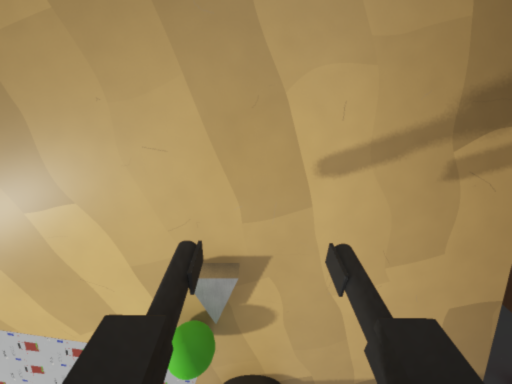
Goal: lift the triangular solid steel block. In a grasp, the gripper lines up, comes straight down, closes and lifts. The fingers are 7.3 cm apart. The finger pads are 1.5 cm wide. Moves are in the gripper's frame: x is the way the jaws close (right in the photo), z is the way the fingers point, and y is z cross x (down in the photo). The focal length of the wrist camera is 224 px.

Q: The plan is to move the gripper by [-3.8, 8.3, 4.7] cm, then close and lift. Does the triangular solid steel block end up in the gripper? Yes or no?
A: Yes

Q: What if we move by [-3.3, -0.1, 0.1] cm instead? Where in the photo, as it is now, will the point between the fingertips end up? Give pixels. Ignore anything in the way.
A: [208, 248]

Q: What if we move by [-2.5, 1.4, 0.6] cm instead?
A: [223, 262]
